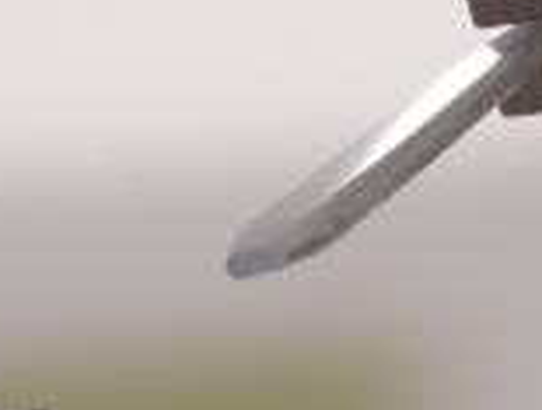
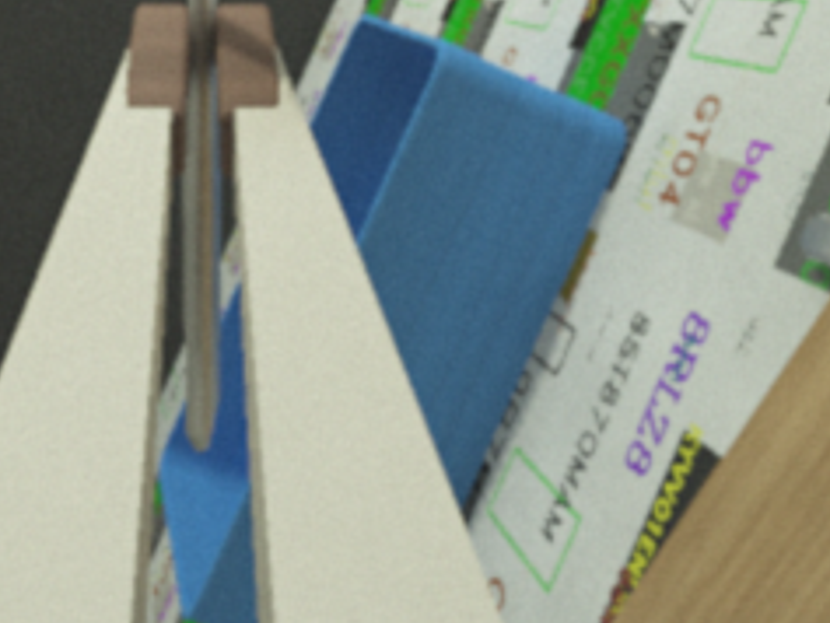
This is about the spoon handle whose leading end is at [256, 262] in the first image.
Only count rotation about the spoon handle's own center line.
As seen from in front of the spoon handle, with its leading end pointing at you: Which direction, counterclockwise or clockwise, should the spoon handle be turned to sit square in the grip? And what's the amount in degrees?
clockwise, 9 degrees
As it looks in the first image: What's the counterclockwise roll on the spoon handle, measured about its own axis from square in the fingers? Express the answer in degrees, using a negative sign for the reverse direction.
9
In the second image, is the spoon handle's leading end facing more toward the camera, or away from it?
away
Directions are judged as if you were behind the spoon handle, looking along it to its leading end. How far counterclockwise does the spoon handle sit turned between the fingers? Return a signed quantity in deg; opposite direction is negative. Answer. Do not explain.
-9
